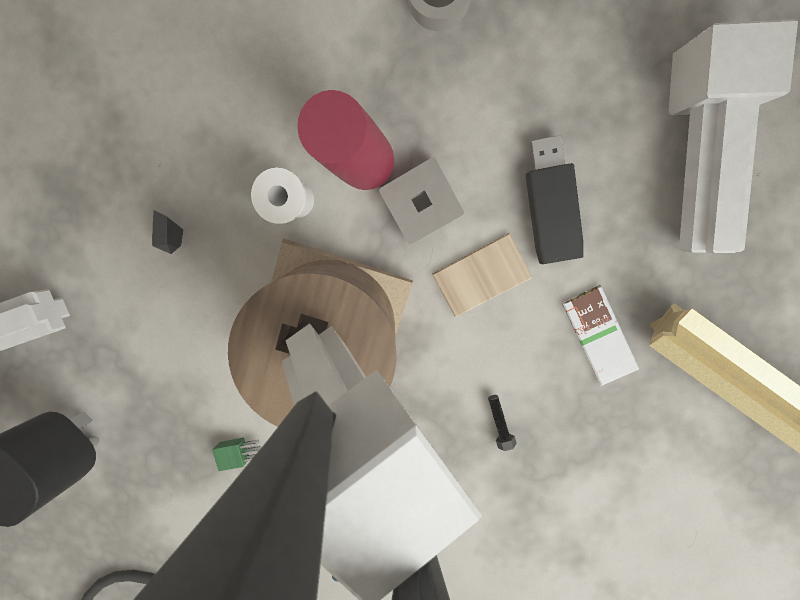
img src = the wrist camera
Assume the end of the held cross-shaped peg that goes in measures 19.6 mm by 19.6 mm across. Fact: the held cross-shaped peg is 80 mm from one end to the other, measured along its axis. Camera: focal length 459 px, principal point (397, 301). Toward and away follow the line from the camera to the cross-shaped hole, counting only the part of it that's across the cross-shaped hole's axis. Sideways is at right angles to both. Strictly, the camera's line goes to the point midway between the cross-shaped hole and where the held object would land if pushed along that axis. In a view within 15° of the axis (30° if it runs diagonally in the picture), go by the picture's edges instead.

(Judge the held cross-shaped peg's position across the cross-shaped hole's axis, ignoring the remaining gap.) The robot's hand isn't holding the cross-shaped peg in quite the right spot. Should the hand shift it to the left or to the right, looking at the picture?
It should shift it to the left.
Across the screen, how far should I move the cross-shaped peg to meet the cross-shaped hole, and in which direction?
3.5 mm to the left
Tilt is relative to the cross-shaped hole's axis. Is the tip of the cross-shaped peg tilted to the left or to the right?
The tip is tilted to the left.
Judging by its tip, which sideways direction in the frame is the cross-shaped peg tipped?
Left
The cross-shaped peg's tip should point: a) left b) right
b
